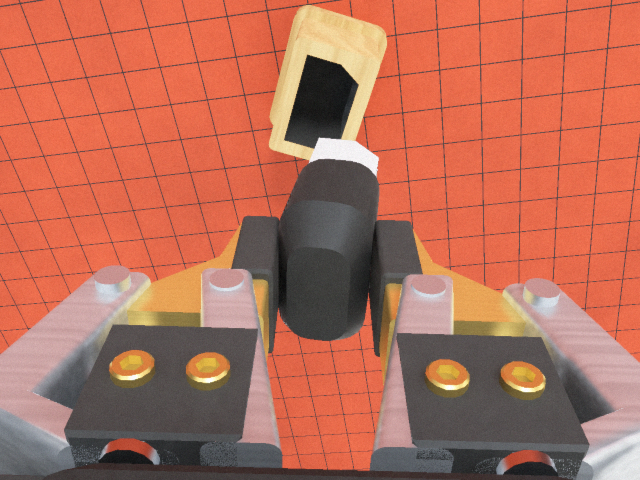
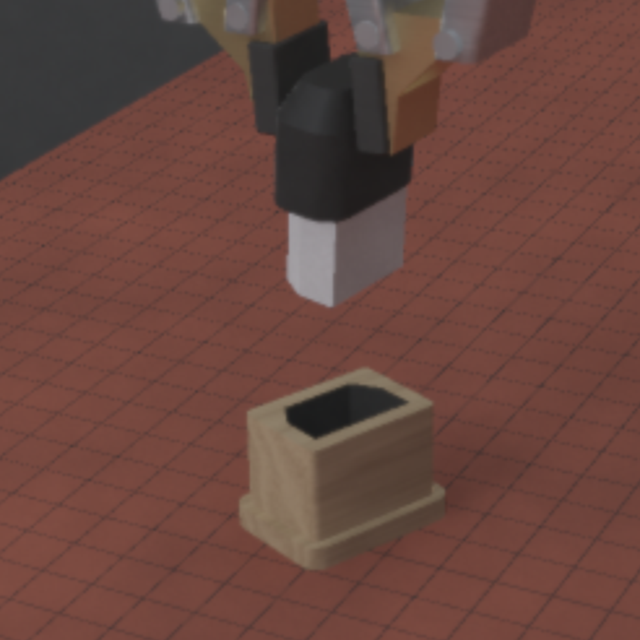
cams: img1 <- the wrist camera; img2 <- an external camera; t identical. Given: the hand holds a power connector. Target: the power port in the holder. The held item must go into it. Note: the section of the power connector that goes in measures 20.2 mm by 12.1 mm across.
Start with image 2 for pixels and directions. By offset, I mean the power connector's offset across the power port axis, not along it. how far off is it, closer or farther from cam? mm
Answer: farther, 11.3 mm
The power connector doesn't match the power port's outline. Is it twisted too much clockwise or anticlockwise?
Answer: anticlockwise
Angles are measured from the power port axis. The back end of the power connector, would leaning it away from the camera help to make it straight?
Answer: Yes
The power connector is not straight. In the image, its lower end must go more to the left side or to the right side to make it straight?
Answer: right
